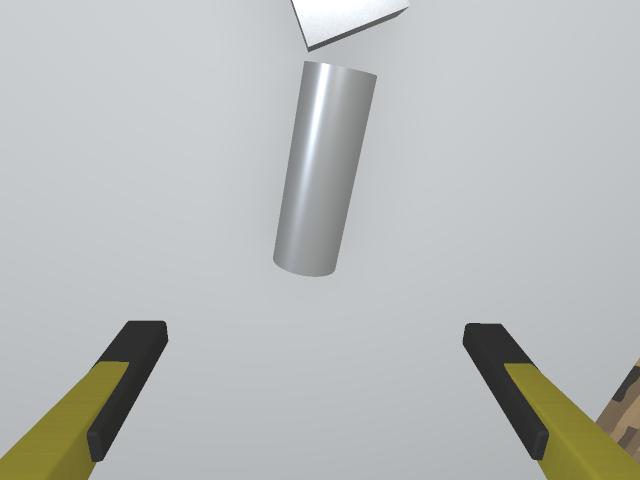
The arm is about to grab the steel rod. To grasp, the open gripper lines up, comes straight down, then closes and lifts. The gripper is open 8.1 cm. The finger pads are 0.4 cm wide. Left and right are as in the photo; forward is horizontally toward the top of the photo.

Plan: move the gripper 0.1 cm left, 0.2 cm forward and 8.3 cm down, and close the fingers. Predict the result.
It slips out of the fingers as they lift.
